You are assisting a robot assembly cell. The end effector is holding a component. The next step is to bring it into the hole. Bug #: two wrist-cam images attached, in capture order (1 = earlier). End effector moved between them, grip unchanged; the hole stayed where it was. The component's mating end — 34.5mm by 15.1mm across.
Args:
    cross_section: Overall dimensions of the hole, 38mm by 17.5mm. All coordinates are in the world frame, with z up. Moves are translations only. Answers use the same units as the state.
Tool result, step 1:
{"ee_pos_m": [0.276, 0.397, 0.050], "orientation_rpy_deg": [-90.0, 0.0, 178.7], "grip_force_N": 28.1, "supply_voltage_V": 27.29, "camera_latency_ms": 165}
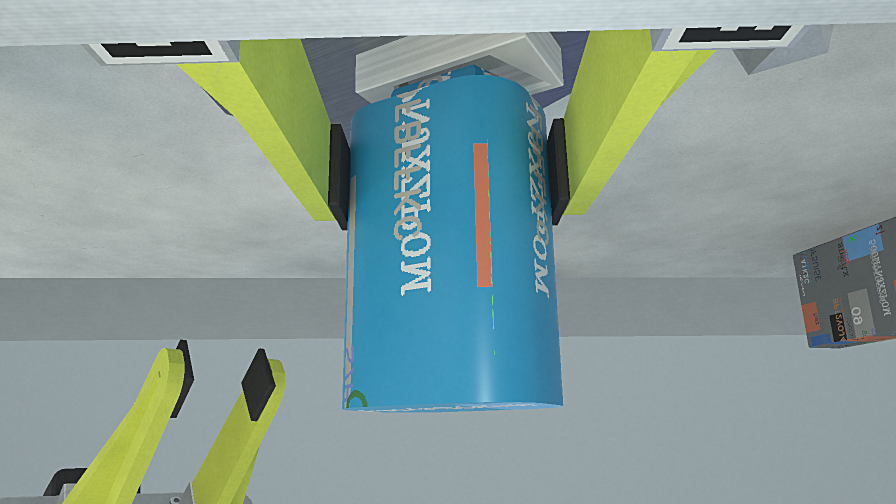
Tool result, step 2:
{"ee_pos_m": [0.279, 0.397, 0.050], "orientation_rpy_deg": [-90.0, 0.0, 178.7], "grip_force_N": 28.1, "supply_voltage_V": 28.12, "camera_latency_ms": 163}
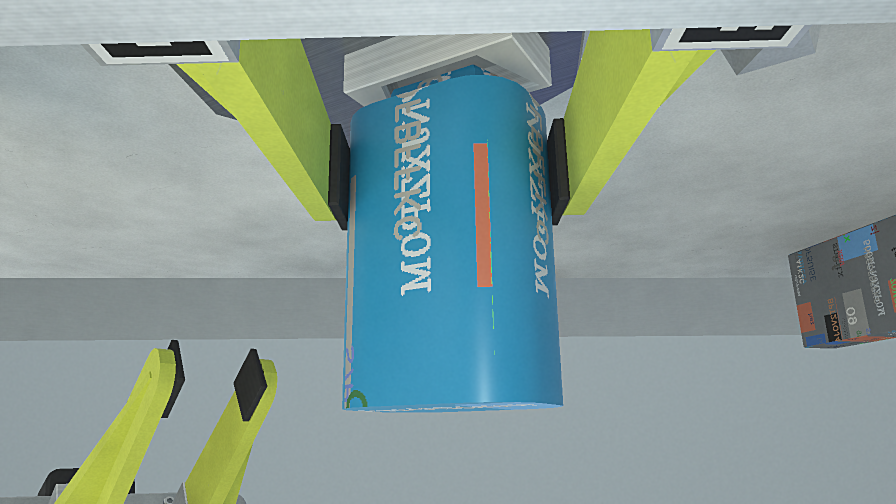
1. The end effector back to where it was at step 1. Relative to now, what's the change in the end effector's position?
[-0.003, 0.000, 0.000]
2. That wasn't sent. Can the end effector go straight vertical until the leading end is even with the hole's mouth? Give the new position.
[0.279, 0.397, 0.050]
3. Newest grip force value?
28.1 N
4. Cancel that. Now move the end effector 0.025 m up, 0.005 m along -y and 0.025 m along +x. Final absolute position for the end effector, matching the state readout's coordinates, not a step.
[0.304, 0.392, 0.075]
